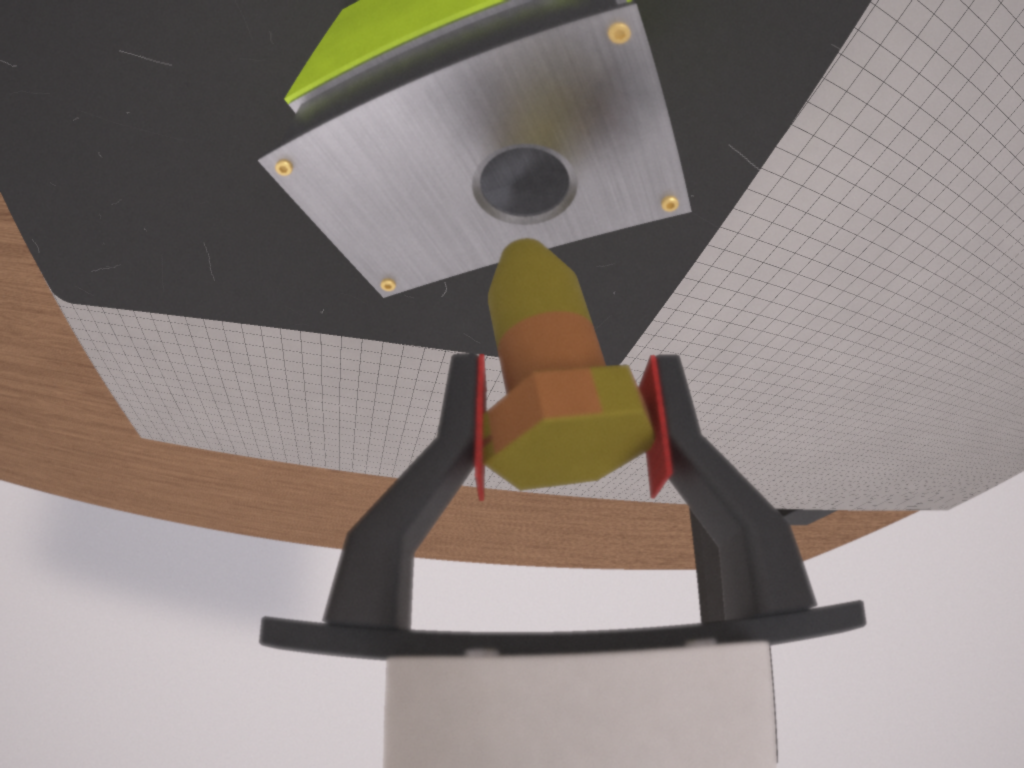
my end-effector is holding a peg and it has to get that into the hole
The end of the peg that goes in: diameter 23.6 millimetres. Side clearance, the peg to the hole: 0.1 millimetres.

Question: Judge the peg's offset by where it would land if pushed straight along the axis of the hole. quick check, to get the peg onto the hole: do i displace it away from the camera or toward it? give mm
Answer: toward the camera, 15 mm

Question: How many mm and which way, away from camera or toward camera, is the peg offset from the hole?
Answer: 15 mm away from the camera.

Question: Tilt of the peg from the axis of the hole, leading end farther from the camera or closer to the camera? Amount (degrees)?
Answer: 0 degrees

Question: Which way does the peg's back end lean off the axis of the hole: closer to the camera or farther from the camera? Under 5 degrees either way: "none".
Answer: none

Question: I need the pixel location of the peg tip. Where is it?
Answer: (523,254)

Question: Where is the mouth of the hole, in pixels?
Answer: (524,186)

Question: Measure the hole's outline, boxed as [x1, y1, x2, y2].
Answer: [479, 150, 569, 219]

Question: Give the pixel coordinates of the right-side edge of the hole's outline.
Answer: (569,186)

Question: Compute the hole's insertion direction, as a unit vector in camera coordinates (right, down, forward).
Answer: [0.00, -0.86, 0.52]

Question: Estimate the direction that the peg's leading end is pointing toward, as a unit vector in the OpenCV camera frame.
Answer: [-0.17, -0.84, 0.52]

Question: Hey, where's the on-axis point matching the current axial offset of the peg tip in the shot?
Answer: (525,212)

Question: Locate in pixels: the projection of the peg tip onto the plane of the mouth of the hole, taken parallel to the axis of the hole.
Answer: (522,228)
